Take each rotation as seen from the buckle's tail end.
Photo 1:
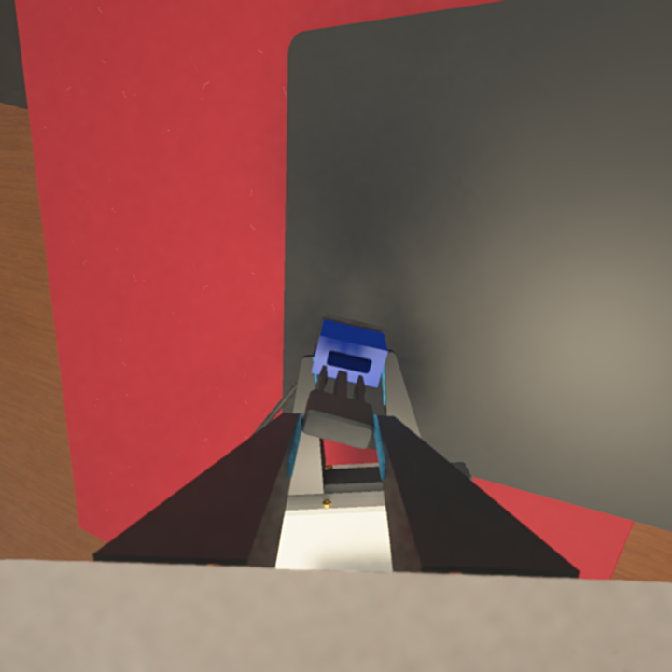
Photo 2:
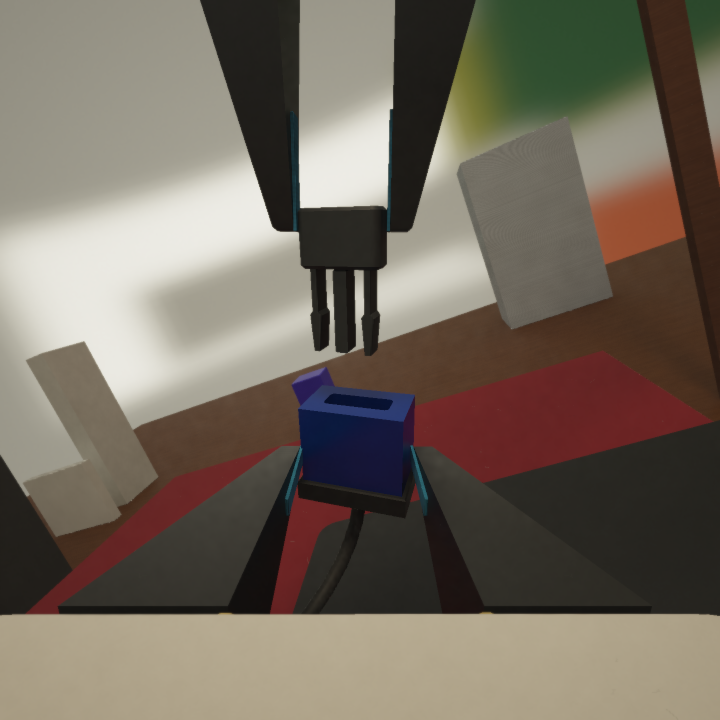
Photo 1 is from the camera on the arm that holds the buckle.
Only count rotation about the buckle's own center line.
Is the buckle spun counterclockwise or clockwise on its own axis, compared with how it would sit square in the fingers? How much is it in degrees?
Clockwise, 15°
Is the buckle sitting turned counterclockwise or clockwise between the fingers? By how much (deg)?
Clockwise, 15°
